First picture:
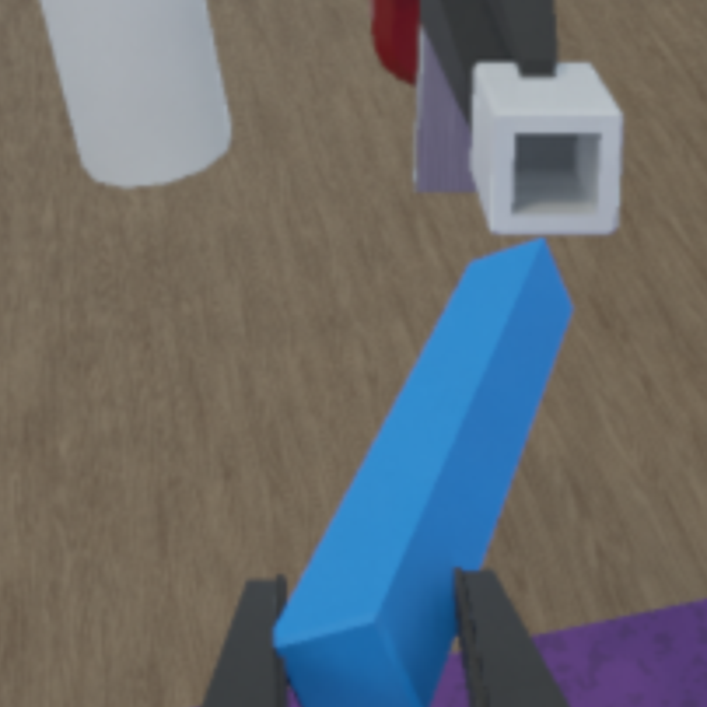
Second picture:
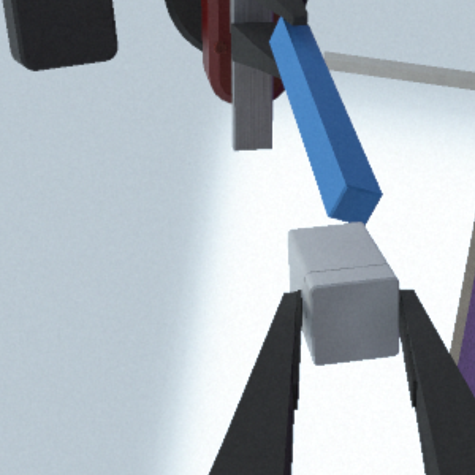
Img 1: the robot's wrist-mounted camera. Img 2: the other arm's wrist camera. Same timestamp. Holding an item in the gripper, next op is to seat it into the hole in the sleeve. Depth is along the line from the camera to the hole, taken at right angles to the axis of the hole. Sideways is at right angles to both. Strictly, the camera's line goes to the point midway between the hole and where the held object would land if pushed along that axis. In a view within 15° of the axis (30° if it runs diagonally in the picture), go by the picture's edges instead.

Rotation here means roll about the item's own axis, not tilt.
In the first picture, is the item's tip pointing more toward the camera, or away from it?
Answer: away
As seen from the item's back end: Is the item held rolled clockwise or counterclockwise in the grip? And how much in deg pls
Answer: counterclockwise, 21°
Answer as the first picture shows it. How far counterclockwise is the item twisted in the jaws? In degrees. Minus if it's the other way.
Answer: 21
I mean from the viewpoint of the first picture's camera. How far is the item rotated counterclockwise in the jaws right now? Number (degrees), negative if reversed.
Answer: 21
